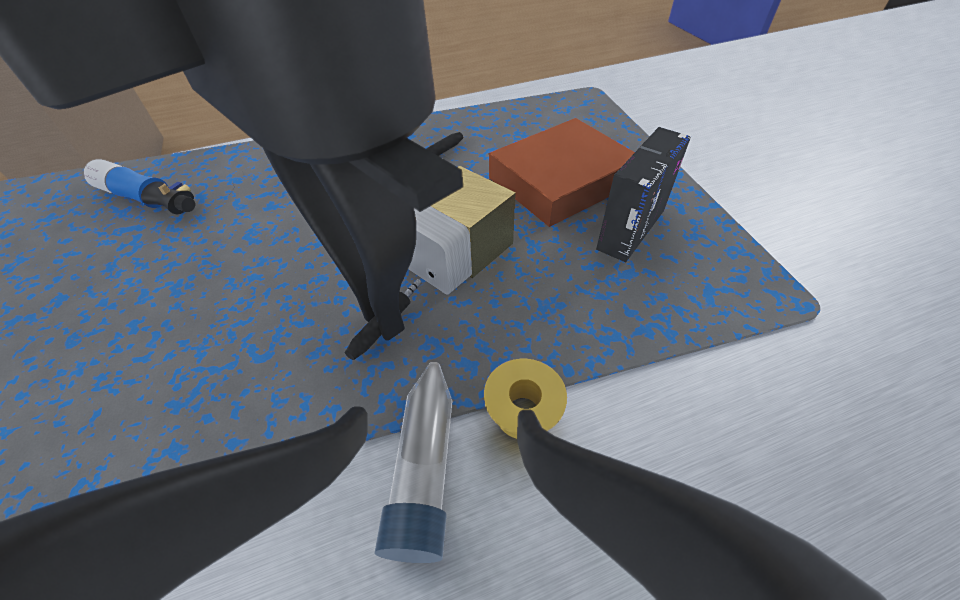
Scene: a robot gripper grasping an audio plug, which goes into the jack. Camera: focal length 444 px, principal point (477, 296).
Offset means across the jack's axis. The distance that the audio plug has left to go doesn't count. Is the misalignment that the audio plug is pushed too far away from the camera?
Yes
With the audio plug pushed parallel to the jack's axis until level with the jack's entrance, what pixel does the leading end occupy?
(428, 273)
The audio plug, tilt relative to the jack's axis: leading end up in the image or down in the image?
Up
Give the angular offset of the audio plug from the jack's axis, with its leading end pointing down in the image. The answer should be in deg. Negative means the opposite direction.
-7.3
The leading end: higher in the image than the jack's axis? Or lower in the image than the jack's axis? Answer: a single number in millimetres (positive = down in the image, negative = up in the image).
-1.2
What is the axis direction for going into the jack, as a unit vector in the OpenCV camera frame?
[0.66, -0.59, 0.48]
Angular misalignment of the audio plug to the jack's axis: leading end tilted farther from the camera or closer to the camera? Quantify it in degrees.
6.3° farther
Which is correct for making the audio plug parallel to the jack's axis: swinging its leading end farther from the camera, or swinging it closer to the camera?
Closer
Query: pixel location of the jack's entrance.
(431, 274)
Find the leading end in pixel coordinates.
(419, 281)
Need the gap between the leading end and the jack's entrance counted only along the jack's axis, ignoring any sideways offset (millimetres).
6.8
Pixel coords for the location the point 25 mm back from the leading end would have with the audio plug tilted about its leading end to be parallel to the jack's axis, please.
(384, 309)
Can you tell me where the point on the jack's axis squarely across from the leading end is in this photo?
(422, 281)
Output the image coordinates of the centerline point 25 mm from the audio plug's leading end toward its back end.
(390, 312)
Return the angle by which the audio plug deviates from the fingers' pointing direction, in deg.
89.5
